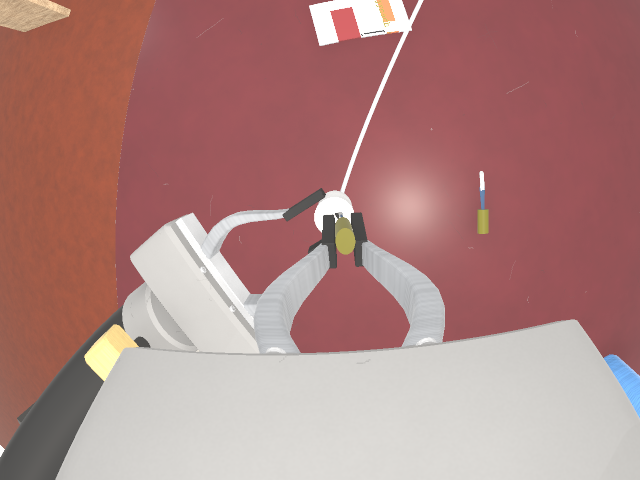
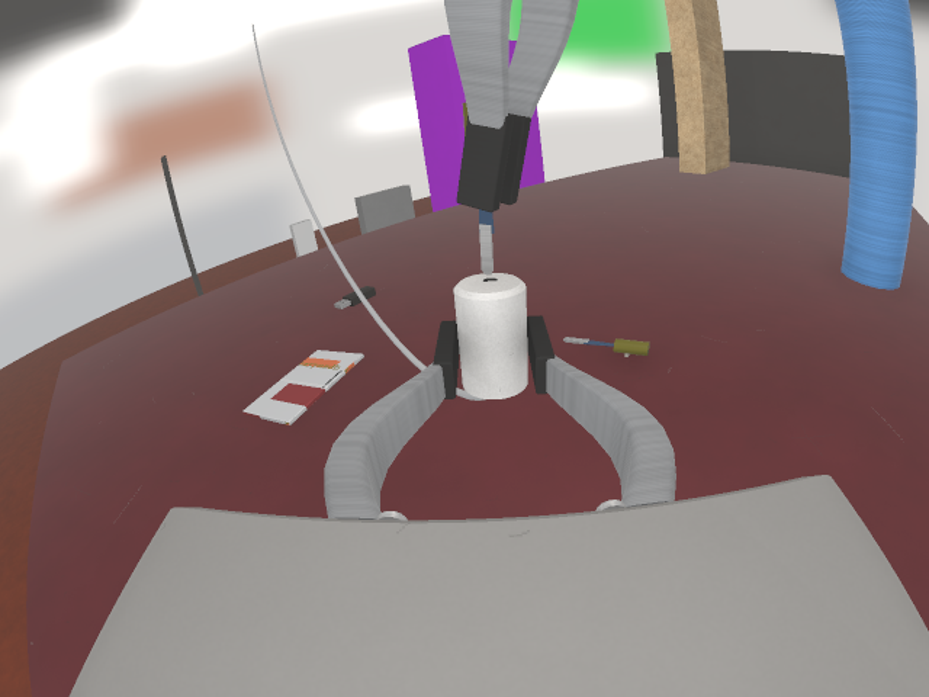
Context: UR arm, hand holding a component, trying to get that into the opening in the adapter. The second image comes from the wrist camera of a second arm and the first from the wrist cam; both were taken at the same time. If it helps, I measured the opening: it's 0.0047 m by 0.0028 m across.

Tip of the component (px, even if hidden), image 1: (340, 214)
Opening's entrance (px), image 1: (338, 215)
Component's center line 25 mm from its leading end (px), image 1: (342, 223)
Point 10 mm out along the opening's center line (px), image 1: (338, 219)
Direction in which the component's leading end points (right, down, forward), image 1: [0.03, -0.27, 0.96]
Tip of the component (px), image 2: (488, 274)
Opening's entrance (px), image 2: (490, 279)
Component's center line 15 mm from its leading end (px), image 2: (486, 230)
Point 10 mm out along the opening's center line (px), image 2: (488, 250)
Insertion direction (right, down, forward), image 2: [0.08, 0.89, 0.45]
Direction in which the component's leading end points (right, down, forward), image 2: [0.06, 0.90, 0.44]
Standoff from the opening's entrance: 1 mm
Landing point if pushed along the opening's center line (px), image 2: (489, 278)
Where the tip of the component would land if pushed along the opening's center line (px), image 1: (340, 214)

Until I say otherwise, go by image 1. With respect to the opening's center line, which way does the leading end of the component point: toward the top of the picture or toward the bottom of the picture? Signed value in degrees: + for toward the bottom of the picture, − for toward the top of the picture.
0

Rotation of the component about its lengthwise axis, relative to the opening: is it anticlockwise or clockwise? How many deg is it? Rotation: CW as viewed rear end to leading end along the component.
Can't tell exactly from this view: probably between 46° clockwise and 14° clockwise. I'd look again from closer, or from another side.

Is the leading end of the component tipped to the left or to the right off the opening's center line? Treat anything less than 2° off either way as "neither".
neither

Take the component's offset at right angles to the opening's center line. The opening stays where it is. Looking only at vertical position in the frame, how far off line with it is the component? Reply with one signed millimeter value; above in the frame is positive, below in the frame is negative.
+1 mm

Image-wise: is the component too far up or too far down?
Too far up
